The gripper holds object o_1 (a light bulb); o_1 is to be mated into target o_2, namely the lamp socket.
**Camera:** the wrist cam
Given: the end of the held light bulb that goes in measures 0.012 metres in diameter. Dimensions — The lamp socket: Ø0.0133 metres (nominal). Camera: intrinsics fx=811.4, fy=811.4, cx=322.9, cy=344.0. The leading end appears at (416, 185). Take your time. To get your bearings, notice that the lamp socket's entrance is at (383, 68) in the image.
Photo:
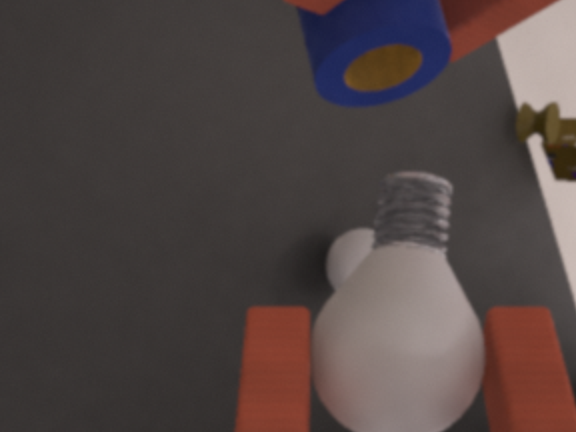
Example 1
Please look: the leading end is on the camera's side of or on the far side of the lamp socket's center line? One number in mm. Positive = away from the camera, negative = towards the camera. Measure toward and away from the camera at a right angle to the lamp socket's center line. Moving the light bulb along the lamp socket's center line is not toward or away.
-1.8
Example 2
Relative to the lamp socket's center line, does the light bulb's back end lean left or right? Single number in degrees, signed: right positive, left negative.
-20
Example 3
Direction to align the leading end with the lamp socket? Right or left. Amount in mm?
0.4 mm left
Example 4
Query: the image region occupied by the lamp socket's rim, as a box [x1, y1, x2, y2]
[344, 44, 421, 91]
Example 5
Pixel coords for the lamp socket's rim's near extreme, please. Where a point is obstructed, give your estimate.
(377, 47)
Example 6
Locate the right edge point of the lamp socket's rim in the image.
(421, 56)
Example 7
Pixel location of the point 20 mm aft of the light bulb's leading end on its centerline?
(401, 307)
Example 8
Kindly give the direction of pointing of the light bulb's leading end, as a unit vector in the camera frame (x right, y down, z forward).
[0.13, -0.98, 0.16]
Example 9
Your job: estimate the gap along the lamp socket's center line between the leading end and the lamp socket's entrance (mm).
22.3
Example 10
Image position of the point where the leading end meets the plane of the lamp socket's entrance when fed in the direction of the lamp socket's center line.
(384, 62)
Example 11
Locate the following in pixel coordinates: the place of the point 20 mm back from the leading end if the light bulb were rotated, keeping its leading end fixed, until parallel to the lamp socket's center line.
(447, 303)
